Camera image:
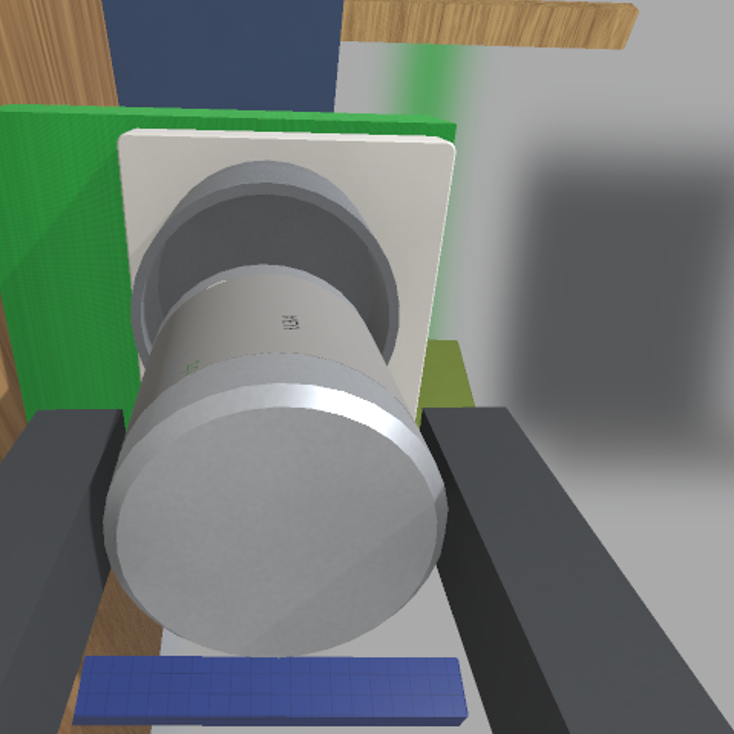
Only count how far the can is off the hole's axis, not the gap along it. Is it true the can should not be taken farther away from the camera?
Yes
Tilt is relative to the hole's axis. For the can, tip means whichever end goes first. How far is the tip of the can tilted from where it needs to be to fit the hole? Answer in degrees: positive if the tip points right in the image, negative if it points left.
-3°
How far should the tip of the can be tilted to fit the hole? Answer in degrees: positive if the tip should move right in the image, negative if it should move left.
+3°
